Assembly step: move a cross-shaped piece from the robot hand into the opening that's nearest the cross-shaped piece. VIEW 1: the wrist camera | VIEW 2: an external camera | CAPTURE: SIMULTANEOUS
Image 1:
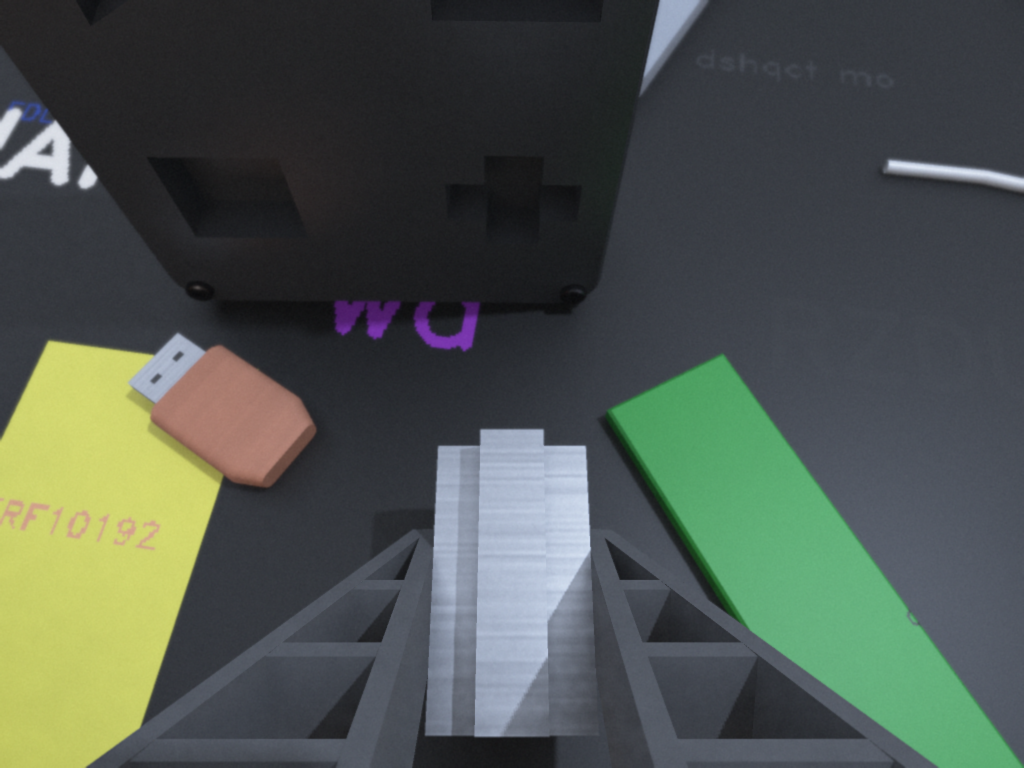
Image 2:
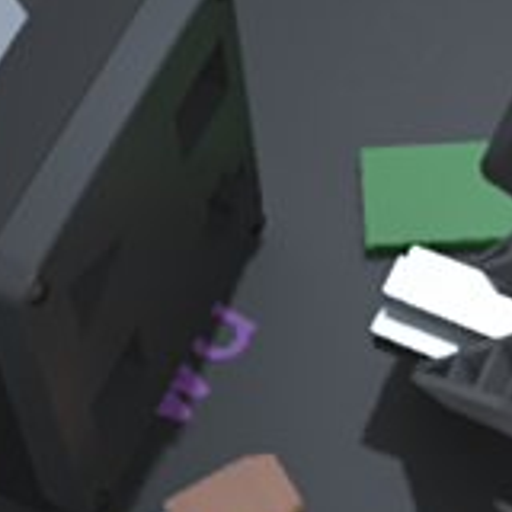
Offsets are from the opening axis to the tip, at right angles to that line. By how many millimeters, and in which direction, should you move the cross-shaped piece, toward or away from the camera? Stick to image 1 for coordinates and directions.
9.0 mm toward the camera

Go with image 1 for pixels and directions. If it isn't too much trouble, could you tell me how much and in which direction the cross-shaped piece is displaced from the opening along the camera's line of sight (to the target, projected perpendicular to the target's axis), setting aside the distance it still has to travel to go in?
9.0 mm away from the camera
